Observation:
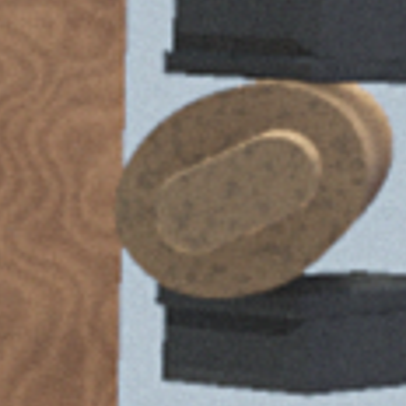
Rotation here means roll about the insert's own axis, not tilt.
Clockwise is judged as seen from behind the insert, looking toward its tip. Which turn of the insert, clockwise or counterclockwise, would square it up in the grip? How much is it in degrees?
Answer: Counterclockwise, 27.5°

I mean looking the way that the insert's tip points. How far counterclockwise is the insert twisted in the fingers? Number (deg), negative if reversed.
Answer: -27.5

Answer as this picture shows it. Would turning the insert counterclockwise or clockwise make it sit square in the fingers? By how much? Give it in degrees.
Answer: Clockwise, 27.5°
